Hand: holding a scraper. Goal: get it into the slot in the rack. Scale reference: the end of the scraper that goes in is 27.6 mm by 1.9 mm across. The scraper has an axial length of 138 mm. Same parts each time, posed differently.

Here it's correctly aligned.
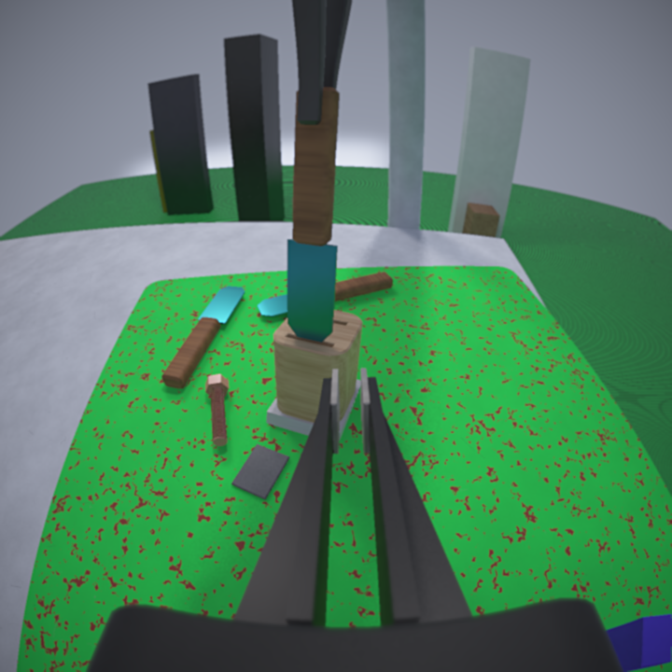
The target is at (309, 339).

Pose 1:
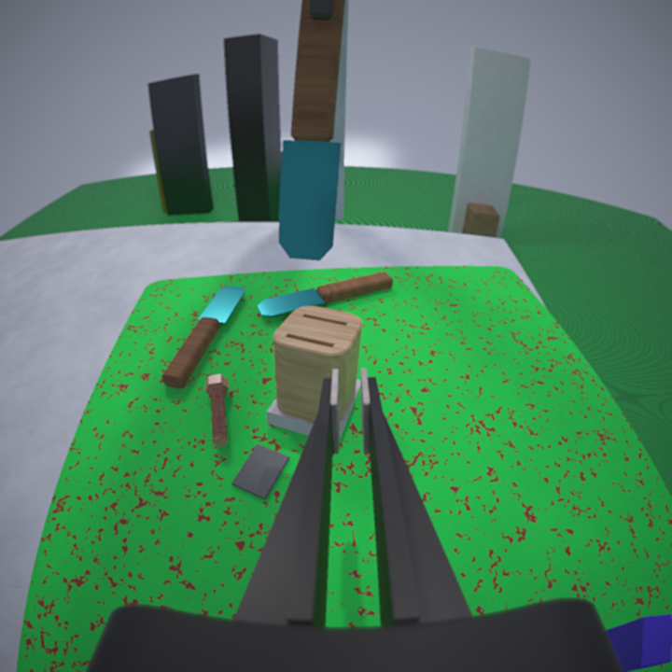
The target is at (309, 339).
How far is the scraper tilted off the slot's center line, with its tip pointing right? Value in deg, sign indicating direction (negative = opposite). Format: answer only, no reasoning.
-2

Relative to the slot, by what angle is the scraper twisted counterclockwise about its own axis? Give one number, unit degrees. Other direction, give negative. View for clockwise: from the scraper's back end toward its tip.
+12

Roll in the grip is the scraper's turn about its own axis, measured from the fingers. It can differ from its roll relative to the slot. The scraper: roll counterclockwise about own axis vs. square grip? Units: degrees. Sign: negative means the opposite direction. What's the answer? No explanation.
-6

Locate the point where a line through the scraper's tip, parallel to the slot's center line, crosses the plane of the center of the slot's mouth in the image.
(303, 346)

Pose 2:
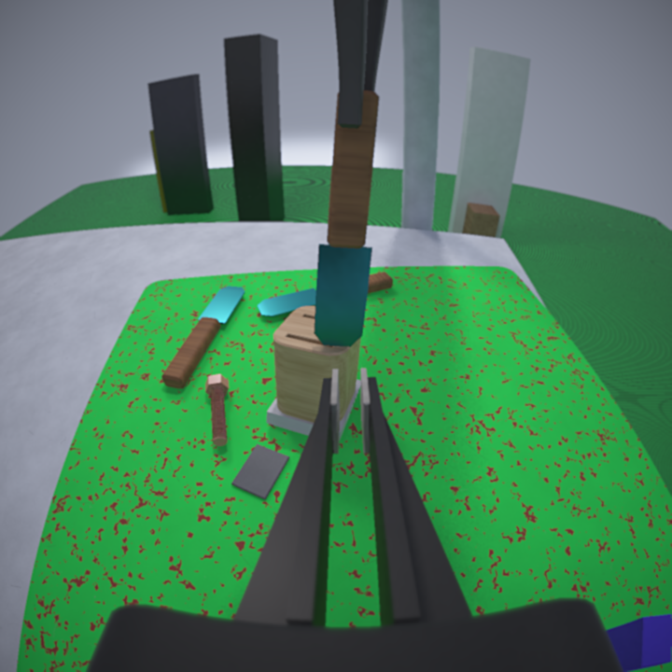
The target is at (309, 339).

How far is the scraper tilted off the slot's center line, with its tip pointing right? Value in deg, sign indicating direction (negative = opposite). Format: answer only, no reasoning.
-1

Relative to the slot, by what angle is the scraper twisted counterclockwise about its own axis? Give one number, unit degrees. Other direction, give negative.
+19

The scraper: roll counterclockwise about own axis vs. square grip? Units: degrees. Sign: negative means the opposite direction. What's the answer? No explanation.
+19

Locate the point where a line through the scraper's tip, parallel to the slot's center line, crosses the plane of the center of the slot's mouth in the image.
(337, 346)

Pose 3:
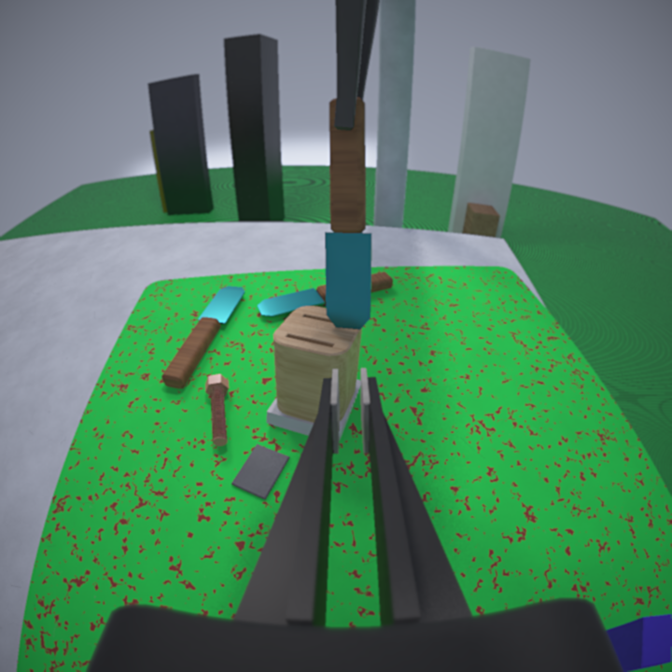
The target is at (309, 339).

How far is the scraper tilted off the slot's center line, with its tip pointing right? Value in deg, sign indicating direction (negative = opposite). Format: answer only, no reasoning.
+4

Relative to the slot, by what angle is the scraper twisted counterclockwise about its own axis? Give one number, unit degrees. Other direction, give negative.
+2

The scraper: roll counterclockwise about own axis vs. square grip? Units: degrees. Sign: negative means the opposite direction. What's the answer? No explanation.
-2

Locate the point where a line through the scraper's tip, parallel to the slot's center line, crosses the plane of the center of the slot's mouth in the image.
(348, 330)

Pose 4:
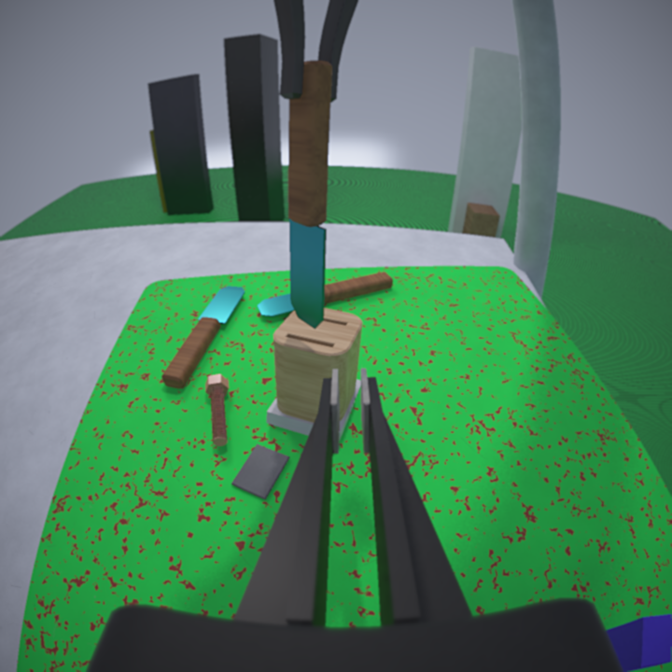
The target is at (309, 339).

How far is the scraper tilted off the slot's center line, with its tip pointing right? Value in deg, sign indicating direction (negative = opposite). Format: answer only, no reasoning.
+1

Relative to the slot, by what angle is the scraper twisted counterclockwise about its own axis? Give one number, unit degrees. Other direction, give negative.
-30

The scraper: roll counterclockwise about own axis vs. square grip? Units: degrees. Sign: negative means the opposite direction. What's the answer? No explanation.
0

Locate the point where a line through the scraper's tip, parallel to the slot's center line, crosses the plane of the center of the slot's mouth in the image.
(306, 341)

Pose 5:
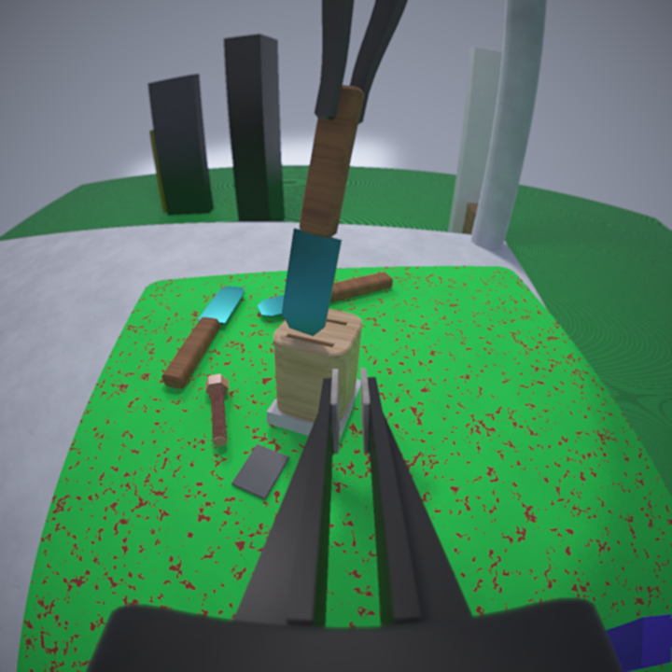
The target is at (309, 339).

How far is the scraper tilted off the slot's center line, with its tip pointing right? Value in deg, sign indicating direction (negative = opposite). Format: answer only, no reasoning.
-7

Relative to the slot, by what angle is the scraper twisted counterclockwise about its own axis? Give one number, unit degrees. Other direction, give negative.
-4

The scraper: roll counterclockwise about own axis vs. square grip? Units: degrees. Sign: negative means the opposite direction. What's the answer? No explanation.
+18

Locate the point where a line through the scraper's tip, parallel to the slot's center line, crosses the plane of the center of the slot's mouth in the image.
(301, 338)

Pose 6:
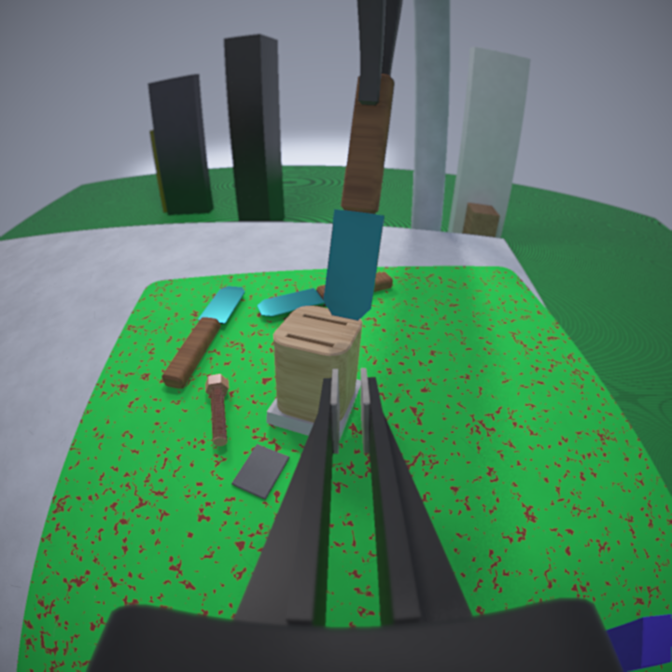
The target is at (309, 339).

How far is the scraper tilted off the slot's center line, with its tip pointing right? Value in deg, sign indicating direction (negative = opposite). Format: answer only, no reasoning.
-4

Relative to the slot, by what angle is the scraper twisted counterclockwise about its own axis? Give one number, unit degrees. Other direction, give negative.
-2

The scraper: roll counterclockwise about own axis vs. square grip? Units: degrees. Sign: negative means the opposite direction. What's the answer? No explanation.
0

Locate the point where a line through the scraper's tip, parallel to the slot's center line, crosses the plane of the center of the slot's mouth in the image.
(343, 343)

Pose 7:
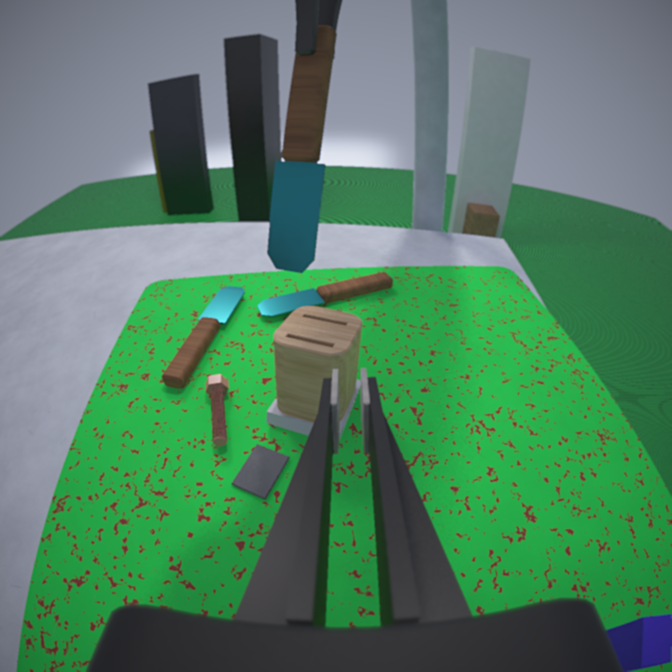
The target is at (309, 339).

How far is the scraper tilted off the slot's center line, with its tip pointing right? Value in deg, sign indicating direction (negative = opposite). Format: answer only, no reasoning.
-5

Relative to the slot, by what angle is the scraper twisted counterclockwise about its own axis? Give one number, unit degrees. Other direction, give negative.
0

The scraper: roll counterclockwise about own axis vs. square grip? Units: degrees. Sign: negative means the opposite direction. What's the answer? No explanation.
+7

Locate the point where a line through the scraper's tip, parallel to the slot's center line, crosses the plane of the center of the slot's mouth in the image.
(289, 336)
